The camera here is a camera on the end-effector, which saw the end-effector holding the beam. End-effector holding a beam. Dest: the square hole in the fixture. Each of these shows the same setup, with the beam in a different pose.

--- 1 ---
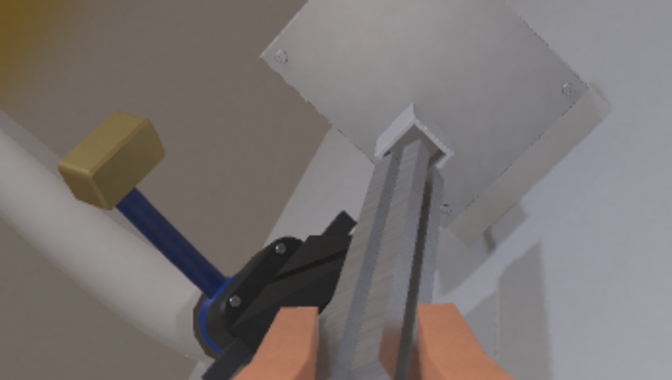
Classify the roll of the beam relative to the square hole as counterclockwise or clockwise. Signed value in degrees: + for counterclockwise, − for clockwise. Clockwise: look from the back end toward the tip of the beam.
-17
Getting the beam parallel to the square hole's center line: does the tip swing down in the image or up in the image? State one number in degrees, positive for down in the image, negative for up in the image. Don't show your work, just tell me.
+9
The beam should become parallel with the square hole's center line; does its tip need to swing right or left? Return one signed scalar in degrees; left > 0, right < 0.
+5
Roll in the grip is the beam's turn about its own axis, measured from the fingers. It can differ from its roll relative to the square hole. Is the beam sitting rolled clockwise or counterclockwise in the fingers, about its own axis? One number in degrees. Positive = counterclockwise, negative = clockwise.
+29
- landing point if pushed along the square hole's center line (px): [409, 151]

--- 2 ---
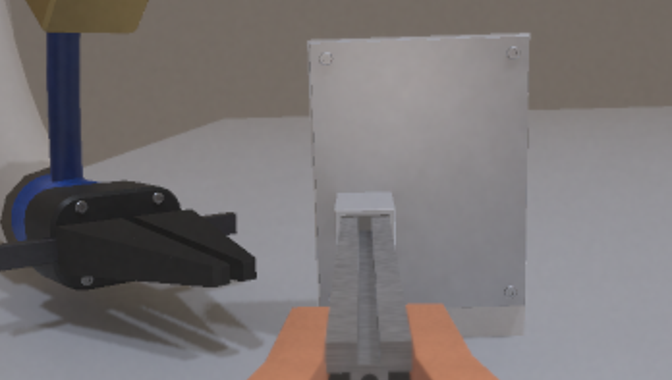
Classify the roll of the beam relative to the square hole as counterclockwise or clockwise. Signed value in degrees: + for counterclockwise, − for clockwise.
0
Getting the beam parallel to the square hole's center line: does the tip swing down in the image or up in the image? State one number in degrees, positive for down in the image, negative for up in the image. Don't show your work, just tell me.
0
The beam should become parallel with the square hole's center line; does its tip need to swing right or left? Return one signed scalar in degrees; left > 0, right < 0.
0
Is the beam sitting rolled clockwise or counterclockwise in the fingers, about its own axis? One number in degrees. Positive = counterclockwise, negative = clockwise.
0
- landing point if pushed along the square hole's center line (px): [365, 239]

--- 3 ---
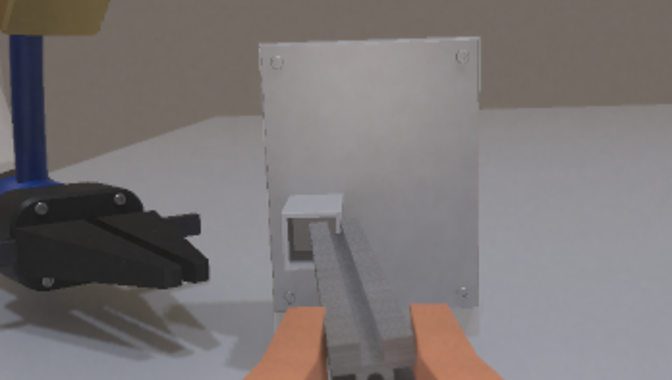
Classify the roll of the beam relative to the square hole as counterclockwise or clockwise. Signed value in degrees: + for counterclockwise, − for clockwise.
+5
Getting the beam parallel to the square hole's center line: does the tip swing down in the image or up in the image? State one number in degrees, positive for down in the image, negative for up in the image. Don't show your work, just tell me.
-1
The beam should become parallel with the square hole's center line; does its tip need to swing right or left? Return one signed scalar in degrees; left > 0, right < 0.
-5
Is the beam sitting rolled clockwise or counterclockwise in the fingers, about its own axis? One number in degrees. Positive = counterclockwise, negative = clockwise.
+5
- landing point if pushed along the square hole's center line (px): [336, 240]

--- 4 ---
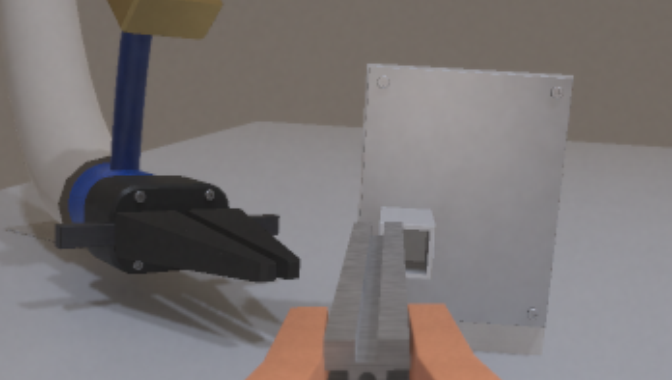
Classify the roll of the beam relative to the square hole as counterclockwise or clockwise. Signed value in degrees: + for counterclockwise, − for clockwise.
+5
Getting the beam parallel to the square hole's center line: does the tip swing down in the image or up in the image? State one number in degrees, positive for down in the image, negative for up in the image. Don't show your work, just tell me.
0
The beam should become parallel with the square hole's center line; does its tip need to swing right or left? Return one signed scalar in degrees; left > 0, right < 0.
0
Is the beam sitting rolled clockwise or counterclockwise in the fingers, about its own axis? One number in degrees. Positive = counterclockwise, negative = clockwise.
0
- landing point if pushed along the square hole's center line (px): [379, 231]

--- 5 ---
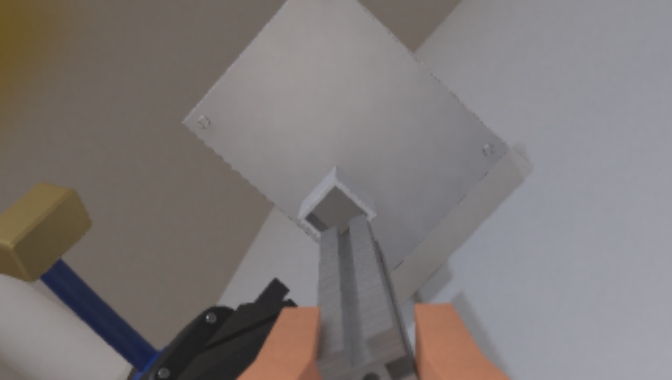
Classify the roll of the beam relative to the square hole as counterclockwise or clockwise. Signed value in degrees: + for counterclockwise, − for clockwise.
-23
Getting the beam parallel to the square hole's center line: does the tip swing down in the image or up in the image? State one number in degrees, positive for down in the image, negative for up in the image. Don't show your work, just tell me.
0
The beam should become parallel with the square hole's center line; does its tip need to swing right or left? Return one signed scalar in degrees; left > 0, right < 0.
-1
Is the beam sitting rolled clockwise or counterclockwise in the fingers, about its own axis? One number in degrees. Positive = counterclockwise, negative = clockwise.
+23
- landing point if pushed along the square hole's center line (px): [352, 231]
